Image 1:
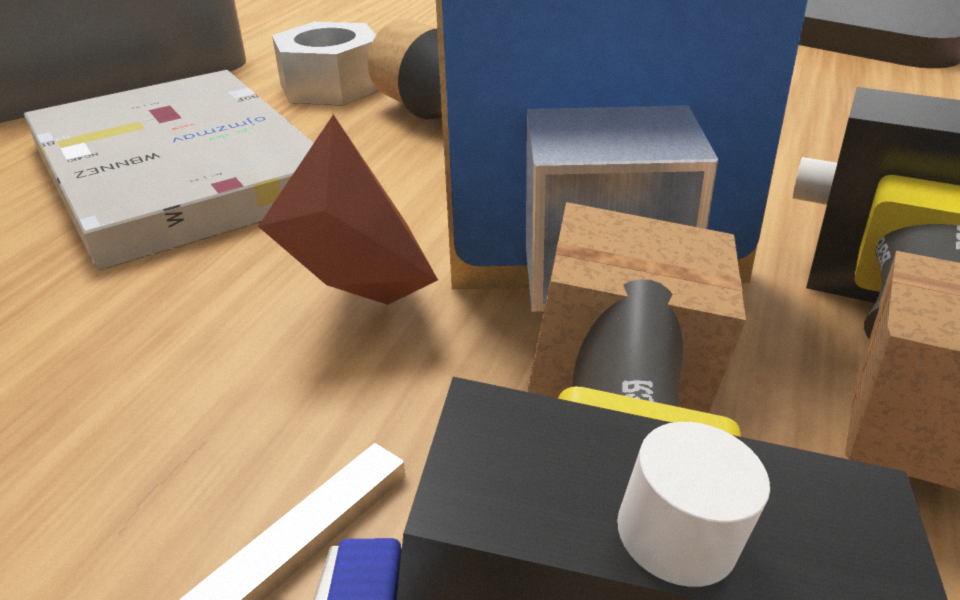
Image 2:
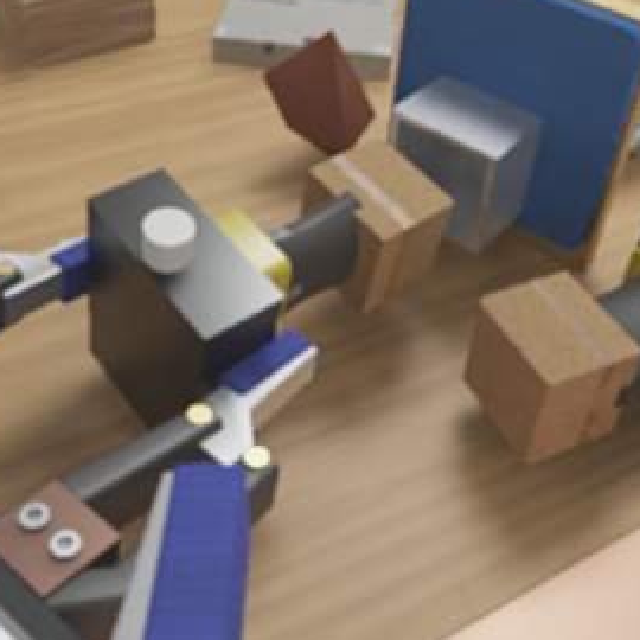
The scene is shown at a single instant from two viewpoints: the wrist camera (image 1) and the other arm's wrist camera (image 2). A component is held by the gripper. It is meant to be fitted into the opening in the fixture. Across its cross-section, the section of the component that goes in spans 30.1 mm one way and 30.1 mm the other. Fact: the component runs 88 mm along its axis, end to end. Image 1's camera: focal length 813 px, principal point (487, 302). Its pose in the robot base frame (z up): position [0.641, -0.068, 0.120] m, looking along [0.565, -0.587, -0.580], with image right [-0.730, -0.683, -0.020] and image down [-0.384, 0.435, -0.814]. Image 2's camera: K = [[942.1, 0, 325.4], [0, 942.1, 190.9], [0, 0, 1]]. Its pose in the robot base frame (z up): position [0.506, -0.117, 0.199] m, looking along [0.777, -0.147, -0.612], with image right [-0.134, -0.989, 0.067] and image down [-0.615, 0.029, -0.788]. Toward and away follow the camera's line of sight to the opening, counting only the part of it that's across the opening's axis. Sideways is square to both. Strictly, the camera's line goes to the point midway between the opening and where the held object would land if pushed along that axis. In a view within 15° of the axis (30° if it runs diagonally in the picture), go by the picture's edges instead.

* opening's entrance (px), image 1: (619, 241)
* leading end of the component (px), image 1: (630, 282)
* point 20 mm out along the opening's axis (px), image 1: (634, 297)
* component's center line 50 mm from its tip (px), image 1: (620, 478)
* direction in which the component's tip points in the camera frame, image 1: [0.17, -0.57, 0.80]
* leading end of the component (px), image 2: (406, 206)
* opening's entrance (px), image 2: (434, 182)
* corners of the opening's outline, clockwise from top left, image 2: (398, 118), (488, 161), (470, 245), (386, 200)
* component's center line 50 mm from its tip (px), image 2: (268, 278)
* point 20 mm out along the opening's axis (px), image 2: (395, 213)
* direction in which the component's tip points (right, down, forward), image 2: [0.75, -0.36, 0.55]
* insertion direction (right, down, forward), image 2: [0.62, -0.45, 0.64]
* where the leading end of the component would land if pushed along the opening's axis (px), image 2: (434, 183)
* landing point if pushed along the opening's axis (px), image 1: (619, 241)
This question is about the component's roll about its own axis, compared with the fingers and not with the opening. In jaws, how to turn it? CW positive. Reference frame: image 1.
-8°
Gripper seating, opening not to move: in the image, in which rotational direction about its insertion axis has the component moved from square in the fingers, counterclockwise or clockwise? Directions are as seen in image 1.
Clockwise
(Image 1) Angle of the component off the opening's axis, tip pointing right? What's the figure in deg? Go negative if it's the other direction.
10
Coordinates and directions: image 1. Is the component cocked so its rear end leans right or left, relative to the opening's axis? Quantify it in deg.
left, 10 deg
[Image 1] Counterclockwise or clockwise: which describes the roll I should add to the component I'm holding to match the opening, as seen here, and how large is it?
Counterclockwise, 8°.
